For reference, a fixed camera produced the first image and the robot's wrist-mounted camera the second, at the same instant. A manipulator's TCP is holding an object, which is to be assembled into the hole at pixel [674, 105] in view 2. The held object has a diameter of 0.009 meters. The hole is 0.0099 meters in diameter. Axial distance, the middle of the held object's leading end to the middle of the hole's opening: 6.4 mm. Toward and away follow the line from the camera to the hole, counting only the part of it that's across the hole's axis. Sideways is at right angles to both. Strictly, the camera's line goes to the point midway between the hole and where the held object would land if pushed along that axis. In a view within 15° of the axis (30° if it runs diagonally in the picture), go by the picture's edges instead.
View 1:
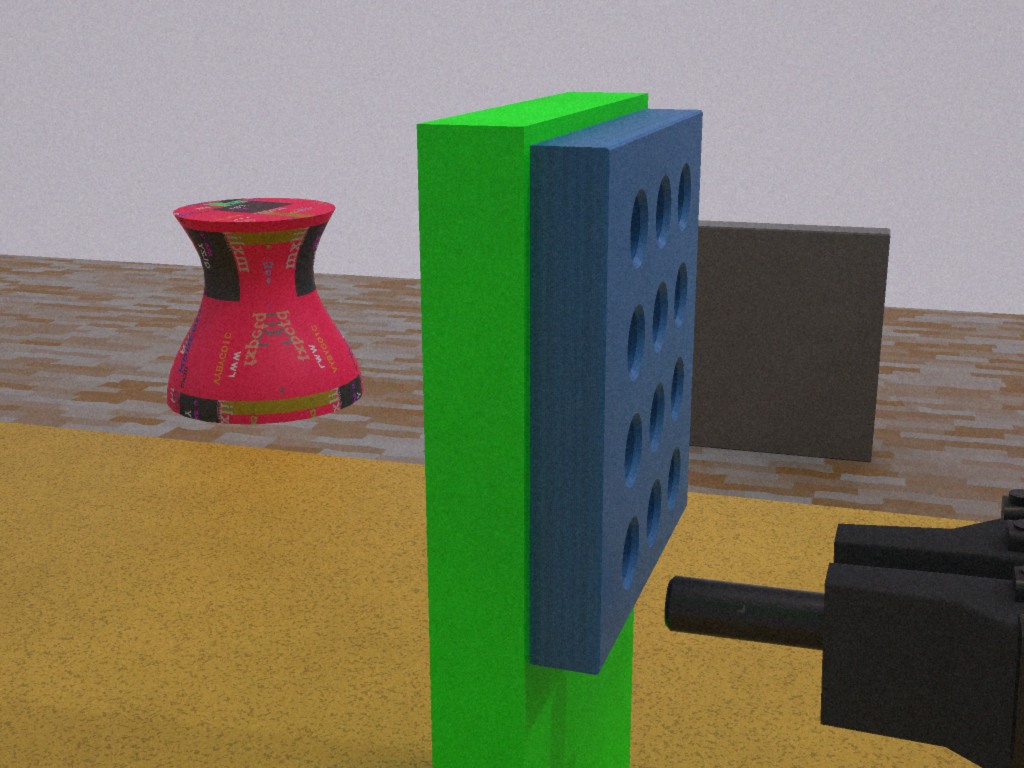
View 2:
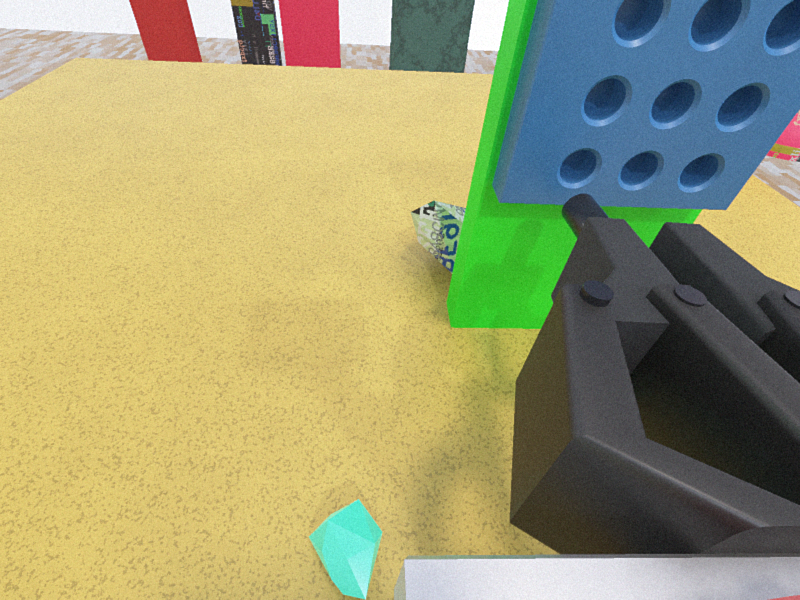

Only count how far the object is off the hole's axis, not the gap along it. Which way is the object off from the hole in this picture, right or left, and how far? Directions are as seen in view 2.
Left, 31.1 mm
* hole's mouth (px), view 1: (657, 417)
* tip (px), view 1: (668, 602)
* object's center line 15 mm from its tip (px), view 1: (761, 614)
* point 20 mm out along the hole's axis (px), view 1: (775, 428)
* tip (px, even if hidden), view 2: (576, 206)
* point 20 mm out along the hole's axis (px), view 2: (723, 138)
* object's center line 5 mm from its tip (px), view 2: (583, 216)
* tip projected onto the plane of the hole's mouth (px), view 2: (568, 194)
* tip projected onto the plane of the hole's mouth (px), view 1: (629, 596)
